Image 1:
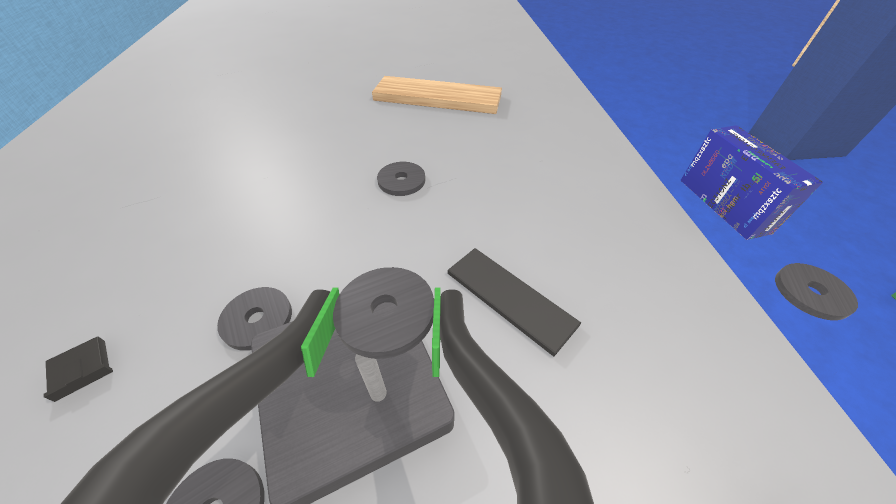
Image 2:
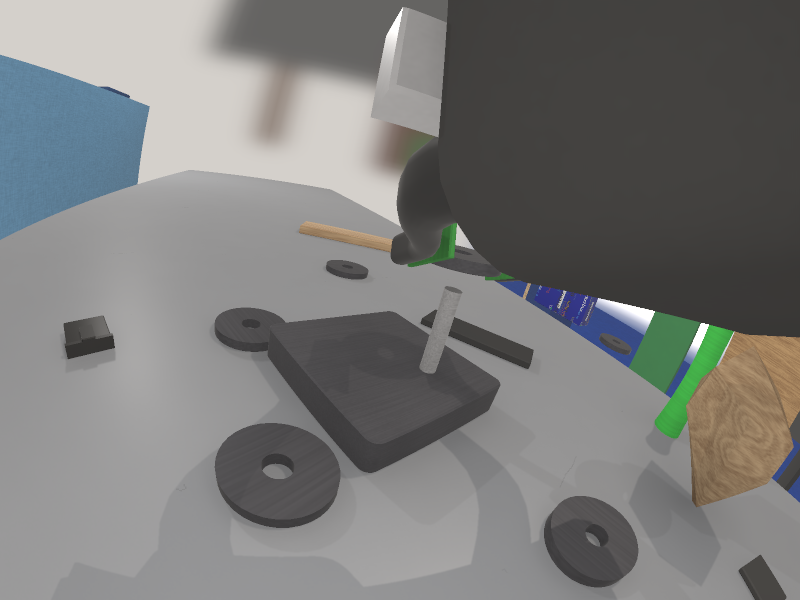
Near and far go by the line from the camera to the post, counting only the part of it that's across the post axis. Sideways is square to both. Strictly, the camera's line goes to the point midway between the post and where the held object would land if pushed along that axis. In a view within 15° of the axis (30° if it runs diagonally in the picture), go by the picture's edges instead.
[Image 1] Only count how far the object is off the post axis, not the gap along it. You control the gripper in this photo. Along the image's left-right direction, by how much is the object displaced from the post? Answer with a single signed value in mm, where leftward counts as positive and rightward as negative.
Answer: -11.2 mm

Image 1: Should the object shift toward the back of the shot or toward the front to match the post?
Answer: Toward the front

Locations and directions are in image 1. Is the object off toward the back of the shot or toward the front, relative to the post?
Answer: Toward the back

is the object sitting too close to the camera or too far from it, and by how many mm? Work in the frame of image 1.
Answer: too far from the camera, 9.9 mm

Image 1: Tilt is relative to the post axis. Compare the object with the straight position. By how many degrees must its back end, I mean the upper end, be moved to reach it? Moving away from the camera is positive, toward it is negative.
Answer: -3.0°

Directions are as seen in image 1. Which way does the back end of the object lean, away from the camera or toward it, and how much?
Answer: Away from the camera, 3.0 degrees.

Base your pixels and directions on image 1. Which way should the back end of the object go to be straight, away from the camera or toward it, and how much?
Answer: Toward the camera, 3.0 degrees.
